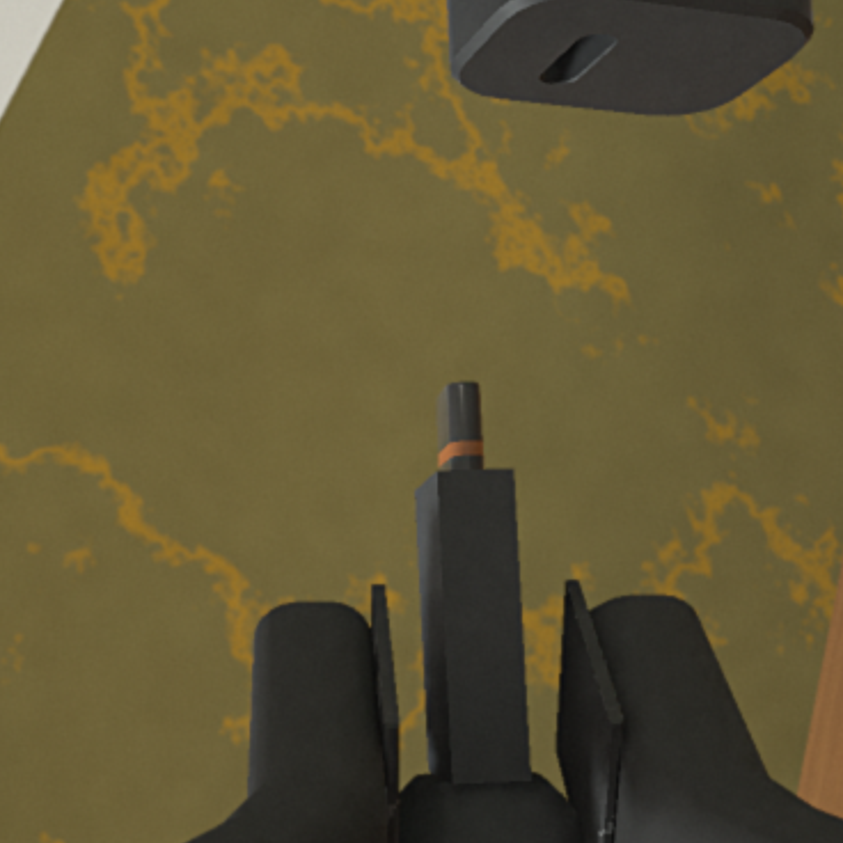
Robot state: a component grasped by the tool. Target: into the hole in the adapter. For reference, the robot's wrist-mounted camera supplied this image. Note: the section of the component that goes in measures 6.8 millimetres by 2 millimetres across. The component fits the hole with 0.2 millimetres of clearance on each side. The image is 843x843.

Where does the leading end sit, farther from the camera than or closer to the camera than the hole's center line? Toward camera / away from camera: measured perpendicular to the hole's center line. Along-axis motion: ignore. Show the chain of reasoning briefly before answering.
Leading end at (457, 391), hole at (577, 60)
Gap along the axis ≈ 21.2 mm
Pushed straight in, it lands at (442, 61)
Its miss has a component of 9.8 px closer to the camera
Scale that way ≈ 6.79 px/mm
Offset = 9.8 / 6.79 = 1.4 mm
So: closer

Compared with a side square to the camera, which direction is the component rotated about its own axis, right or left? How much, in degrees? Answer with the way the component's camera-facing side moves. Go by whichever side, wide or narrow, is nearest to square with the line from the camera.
9° right

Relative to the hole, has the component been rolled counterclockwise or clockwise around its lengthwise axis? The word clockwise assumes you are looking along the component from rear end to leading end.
counterclockwise

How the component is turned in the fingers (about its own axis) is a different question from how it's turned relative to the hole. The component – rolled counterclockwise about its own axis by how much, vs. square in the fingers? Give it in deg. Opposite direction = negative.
-3

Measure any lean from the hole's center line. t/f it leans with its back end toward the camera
false

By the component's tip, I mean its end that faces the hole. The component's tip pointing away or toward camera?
toward
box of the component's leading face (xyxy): [435, 381, 479, 400]
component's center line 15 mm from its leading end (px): (470, 642)
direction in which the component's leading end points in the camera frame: [-0.04, -0.99, 0.13]
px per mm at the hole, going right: 16.2
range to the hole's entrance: 10.4 cm
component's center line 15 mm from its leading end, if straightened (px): (468, 642)
